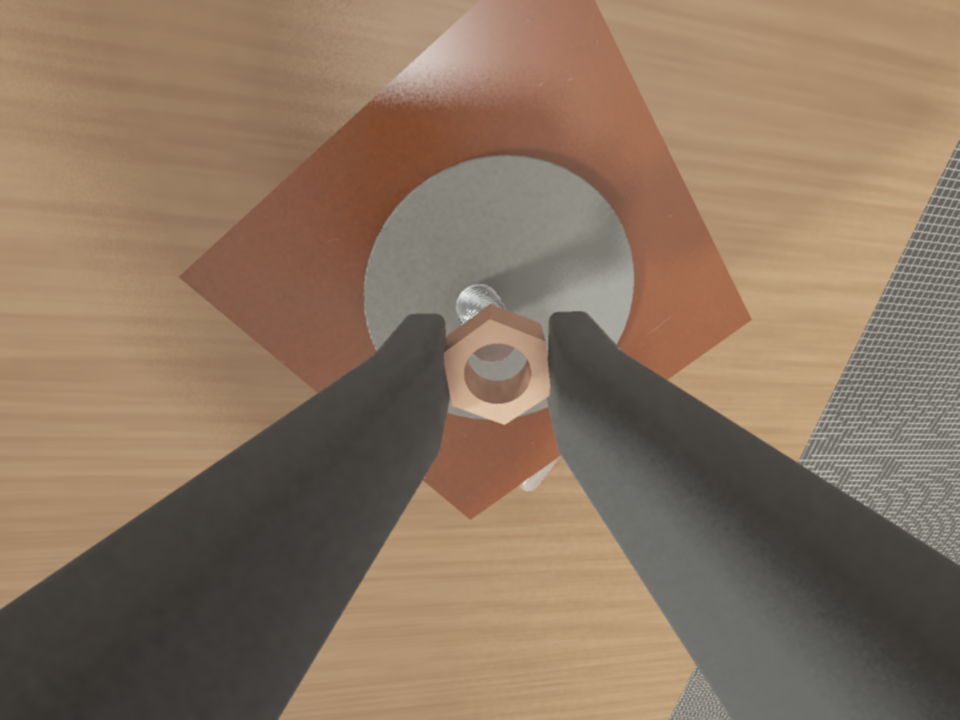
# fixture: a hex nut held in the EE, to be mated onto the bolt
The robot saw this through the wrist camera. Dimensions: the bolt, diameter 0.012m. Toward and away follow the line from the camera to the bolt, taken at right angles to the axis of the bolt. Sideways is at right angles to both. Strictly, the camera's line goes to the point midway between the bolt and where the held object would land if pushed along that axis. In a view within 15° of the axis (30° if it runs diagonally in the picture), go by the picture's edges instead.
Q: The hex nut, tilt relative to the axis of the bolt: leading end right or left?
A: Right

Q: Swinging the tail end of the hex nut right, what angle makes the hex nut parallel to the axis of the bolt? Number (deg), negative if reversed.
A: 9

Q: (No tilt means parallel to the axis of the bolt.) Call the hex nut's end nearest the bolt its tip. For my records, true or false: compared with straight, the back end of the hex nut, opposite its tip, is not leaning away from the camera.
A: True

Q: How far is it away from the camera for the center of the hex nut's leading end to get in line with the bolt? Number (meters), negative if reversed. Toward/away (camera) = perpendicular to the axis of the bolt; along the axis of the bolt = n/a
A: -0.0009

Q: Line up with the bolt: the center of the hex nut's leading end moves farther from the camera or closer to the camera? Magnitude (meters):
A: 0.0009 m closer

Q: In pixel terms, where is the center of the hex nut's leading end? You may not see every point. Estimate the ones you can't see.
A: (497, 353)

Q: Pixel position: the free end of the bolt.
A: (493, 339)

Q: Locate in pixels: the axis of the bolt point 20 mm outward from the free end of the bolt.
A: (512, 384)

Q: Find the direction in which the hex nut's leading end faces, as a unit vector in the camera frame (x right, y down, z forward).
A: [0.01, -0.39, 0.92]

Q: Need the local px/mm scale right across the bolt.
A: 4.6

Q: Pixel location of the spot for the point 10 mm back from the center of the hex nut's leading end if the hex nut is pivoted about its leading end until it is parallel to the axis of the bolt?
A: (506, 375)

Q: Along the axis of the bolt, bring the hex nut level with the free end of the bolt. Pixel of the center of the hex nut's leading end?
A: (493, 343)

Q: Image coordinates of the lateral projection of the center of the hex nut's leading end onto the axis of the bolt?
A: (497, 349)
